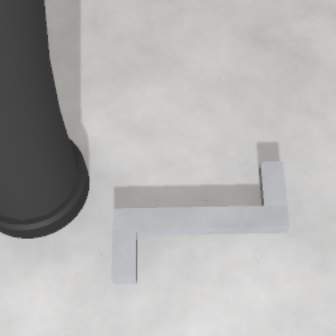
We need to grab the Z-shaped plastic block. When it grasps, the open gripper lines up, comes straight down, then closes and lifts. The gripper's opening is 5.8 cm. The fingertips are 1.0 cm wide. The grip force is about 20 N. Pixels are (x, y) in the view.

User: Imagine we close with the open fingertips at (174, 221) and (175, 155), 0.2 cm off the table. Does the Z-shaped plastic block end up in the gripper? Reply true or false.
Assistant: false
